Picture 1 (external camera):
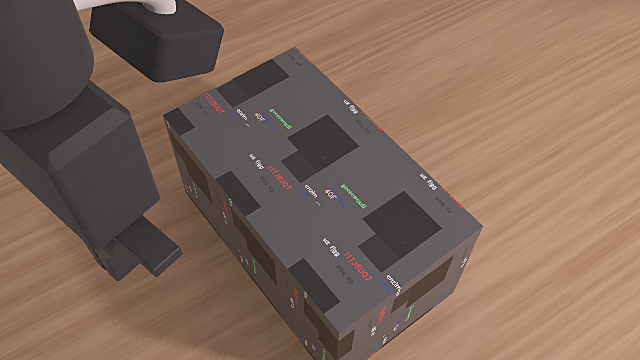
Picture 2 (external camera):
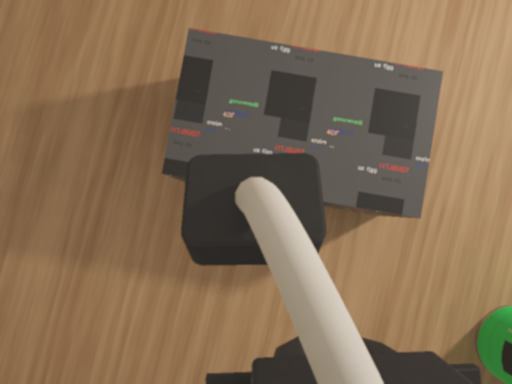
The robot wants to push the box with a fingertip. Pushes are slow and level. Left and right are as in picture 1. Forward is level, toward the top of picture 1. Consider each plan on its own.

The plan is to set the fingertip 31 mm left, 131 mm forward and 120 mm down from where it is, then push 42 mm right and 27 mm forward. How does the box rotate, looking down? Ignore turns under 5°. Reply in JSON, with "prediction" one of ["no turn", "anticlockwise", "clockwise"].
{"prediction": "clockwise"}

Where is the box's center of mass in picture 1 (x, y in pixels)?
(313, 206)

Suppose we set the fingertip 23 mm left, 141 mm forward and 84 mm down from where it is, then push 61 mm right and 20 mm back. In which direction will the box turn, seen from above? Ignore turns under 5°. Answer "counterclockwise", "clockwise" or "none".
clockwise

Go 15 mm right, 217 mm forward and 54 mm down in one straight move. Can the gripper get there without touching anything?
Yes
